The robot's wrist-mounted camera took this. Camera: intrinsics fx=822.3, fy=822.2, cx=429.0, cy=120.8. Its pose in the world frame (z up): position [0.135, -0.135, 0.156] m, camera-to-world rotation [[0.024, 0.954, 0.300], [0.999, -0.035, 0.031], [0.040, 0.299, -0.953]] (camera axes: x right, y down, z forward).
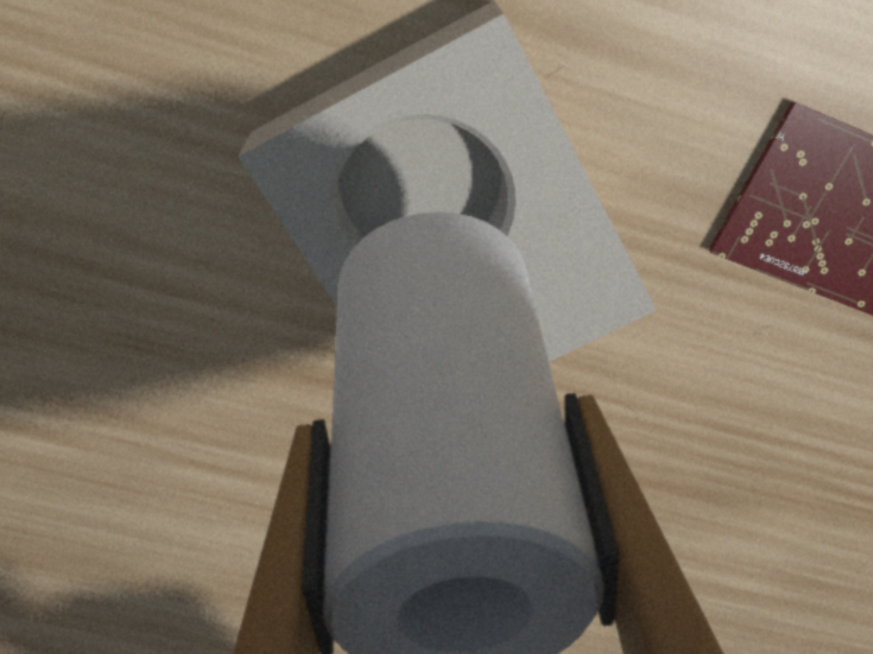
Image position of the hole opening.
[422, 204]

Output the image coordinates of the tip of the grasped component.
[433, 287]

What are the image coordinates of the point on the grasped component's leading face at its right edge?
[526, 279]

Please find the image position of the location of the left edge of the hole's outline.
[335, 211]

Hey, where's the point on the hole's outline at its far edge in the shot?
[428, 281]

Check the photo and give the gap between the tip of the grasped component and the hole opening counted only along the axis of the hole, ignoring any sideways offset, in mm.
21.2

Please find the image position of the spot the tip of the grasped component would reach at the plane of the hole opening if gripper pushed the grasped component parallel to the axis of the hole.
[428, 232]

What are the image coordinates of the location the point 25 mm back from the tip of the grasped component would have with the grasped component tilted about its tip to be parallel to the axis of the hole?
[441, 379]

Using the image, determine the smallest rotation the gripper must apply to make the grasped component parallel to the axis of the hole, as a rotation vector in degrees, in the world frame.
[1, -14, 0]

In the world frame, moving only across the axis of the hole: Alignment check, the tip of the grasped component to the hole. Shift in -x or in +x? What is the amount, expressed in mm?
5.8 mm -x

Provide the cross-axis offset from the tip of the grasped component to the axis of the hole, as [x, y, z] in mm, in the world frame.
[-5.8, -1.0, 0.0]

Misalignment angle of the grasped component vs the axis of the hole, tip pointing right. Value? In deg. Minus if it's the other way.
0

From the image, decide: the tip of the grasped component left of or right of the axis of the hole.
Right

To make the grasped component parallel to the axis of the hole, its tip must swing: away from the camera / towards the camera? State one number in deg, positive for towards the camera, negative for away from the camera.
-14

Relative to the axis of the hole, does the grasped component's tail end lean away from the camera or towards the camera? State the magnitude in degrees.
14° away

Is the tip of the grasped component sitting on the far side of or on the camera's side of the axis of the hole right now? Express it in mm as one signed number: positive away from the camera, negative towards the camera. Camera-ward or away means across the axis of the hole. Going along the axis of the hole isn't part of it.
5.8

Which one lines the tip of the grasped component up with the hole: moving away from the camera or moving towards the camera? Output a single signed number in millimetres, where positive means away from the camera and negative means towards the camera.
-5.8
